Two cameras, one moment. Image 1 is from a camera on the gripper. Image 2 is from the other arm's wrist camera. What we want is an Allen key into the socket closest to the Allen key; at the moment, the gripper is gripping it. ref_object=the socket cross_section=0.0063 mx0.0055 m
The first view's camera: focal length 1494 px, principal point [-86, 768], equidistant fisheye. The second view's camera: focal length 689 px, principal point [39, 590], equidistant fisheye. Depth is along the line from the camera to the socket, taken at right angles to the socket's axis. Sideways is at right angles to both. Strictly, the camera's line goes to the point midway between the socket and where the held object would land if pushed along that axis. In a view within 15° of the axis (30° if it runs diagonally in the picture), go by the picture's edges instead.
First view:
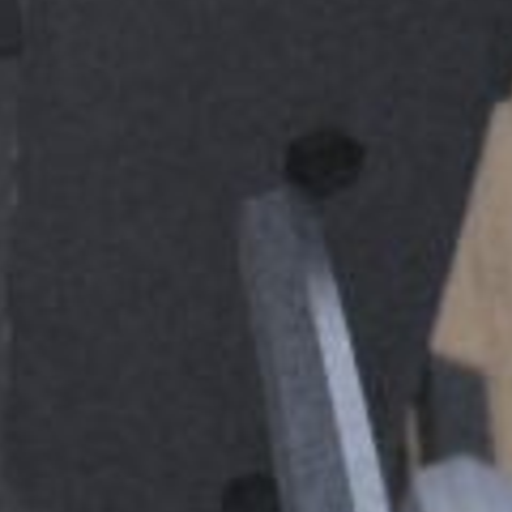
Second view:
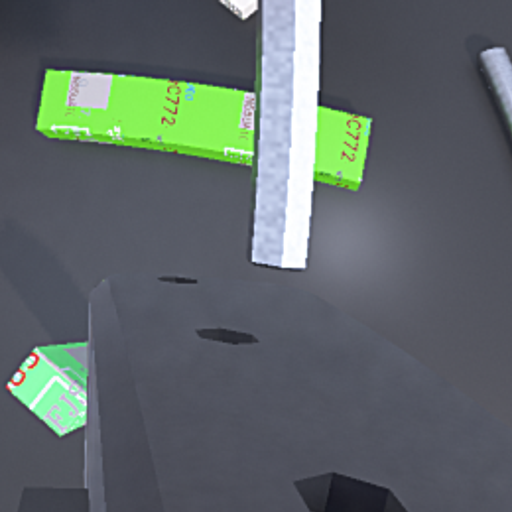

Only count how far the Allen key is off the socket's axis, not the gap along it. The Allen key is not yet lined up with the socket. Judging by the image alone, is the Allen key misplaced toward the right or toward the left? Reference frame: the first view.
Toward the left

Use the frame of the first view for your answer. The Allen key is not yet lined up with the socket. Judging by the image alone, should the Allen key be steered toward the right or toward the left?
Toward the right
